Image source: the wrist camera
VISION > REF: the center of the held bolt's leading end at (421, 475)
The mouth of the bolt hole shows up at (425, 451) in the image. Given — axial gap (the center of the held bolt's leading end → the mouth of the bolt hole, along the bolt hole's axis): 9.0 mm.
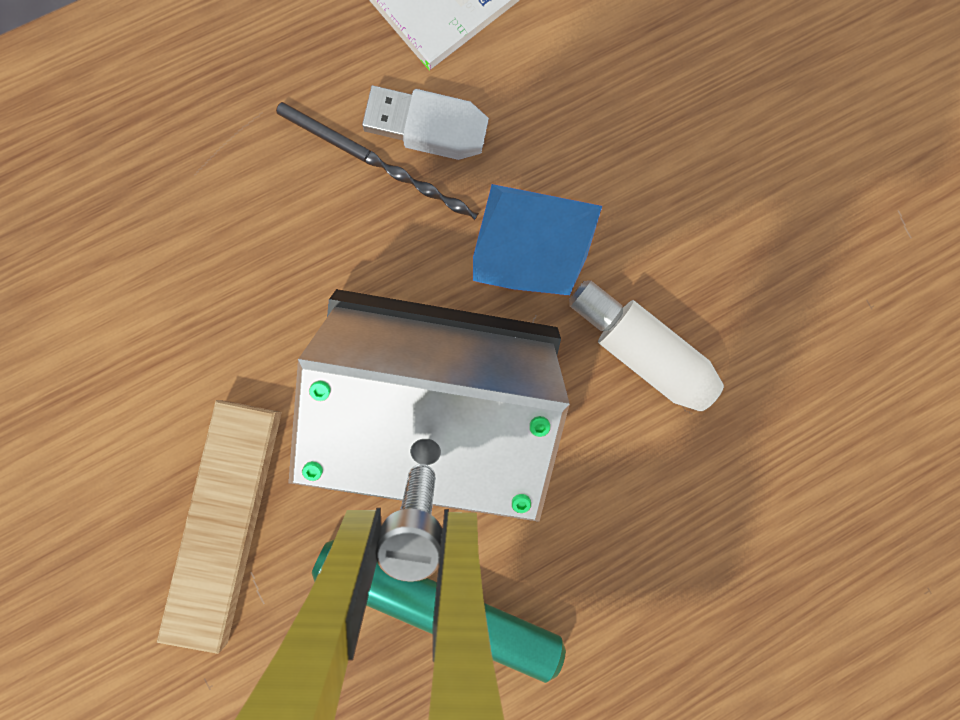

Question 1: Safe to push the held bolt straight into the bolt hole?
Yes. It's lined up and straight, so guide it straight in.
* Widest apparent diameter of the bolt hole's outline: 31 px
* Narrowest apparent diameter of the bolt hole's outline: 27 px
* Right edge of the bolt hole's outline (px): (440, 454)
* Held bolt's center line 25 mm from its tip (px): (408, 554)
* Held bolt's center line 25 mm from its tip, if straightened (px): (408, 554)
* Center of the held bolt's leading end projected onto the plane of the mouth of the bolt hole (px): (425, 453)
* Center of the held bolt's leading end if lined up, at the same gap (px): (421, 474)
